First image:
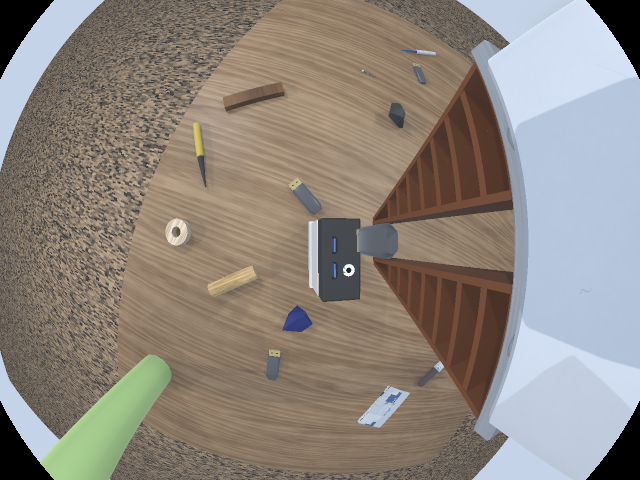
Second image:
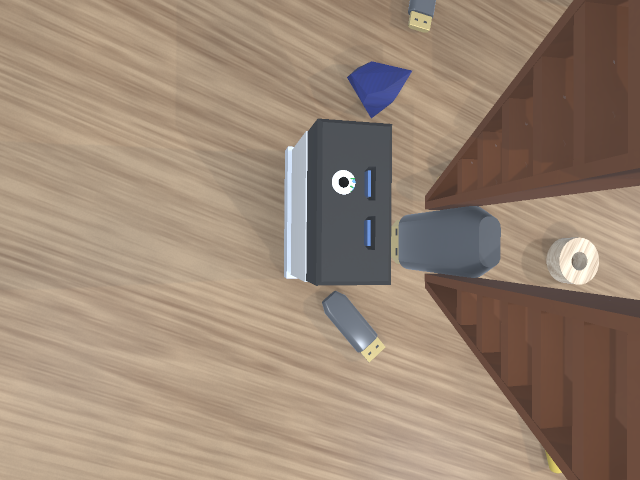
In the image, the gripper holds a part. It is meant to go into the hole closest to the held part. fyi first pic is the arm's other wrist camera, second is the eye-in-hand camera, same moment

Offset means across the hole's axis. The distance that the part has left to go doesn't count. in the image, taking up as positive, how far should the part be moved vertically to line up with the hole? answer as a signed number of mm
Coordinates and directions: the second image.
+3.6 mm
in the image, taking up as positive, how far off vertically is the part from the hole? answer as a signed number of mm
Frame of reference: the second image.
-3.6 mm
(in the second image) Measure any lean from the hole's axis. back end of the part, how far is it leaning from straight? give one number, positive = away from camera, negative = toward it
+2°
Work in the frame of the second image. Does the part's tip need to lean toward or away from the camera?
It needs to lean away from the camera.
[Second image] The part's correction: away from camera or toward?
Away from the camera.
